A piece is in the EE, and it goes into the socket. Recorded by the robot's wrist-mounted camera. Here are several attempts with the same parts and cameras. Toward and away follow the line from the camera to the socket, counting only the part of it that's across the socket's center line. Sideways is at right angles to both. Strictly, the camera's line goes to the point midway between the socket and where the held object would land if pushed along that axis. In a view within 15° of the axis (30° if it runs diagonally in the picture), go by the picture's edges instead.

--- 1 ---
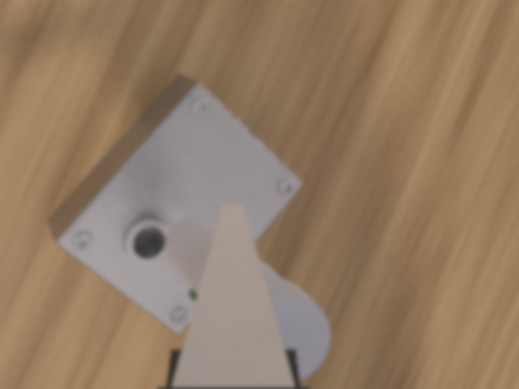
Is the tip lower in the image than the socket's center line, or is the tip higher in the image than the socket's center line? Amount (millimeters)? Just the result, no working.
5.7 mm higher
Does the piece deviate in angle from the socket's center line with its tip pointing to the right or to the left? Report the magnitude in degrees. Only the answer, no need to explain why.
5° right
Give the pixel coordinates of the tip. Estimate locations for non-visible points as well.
[182, 235]
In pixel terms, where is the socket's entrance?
[149, 242]

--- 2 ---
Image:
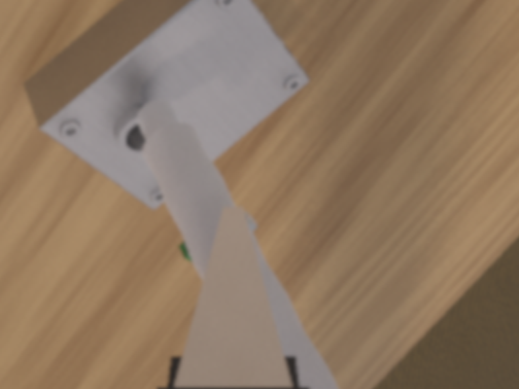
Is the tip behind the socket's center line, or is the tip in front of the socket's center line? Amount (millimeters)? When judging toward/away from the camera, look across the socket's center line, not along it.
7.8 mm in front
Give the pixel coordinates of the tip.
[154, 113]
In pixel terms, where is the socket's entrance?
[143, 136]

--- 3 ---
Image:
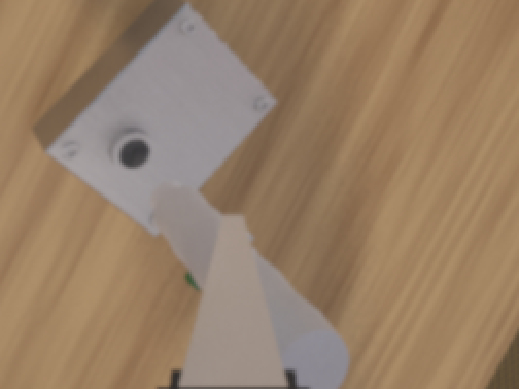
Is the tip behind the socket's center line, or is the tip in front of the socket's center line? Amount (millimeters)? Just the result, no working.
1.9 mm behind
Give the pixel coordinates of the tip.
[167, 197]
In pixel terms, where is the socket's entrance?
[134, 154]

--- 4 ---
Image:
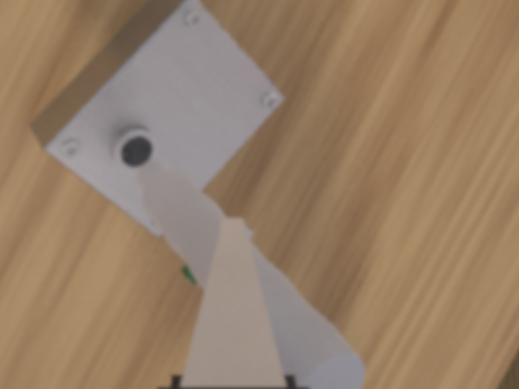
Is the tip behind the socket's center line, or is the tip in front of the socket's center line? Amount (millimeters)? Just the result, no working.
2.0 mm in front
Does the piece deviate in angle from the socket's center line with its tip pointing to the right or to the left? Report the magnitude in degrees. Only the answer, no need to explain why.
0°
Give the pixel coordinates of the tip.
[152, 176]
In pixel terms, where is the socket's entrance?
[136, 151]

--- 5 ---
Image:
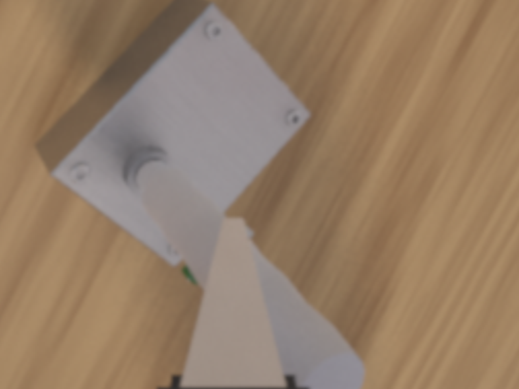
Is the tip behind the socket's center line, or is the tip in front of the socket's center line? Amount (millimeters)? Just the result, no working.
0.0 mm
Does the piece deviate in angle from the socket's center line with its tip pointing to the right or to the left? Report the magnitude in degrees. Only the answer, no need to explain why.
0°
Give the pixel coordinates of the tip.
[152, 175]
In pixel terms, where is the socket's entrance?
[152, 175]

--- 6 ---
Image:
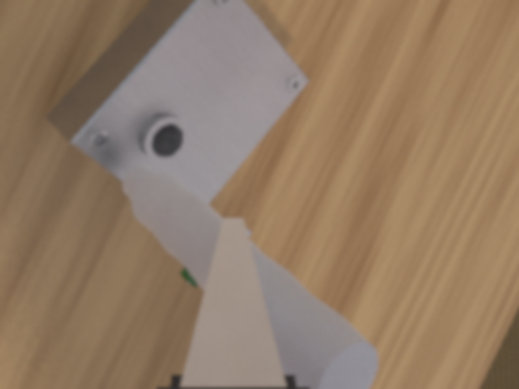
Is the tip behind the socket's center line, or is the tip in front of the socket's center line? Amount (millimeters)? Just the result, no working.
1.7 mm in front
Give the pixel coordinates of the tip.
[139, 181]
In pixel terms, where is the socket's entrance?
[167, 140]

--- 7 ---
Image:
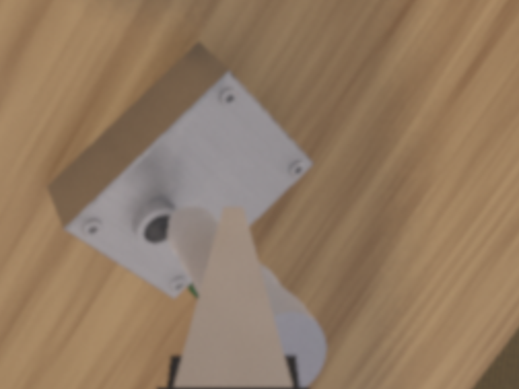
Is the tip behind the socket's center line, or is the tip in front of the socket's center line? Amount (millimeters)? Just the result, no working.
1.0 mm in front
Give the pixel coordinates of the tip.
[185, 222]
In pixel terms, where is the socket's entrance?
[160, 229]

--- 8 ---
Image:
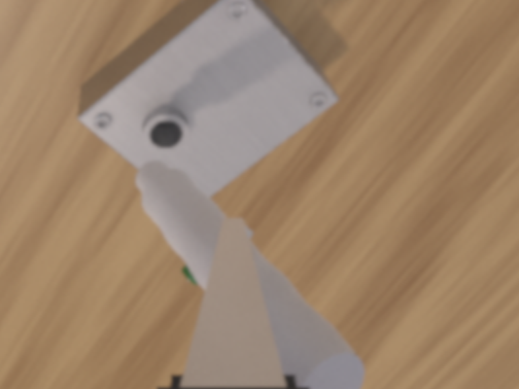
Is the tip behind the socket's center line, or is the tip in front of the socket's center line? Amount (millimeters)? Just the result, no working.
0.1 mm in front
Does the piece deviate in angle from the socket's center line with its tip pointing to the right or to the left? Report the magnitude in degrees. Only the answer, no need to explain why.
19° left
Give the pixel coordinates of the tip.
[152, 175]
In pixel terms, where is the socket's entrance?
[166, 134]
